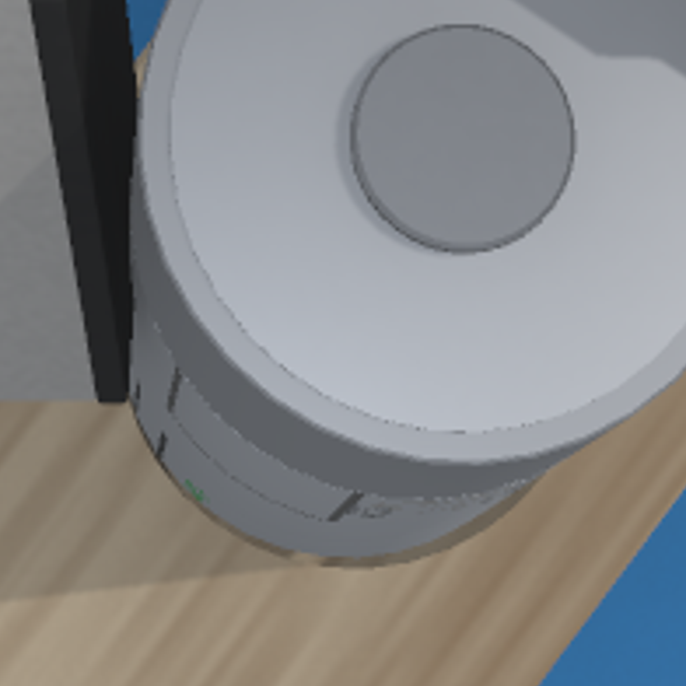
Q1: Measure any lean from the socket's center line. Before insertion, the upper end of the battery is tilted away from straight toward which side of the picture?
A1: Right

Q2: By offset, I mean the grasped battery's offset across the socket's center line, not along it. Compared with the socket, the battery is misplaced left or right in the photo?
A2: Left
